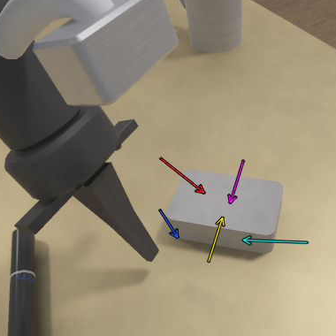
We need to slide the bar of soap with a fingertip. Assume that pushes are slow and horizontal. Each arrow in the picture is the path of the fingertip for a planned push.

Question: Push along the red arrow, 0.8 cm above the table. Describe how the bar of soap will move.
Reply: It slides along with almost no turn.
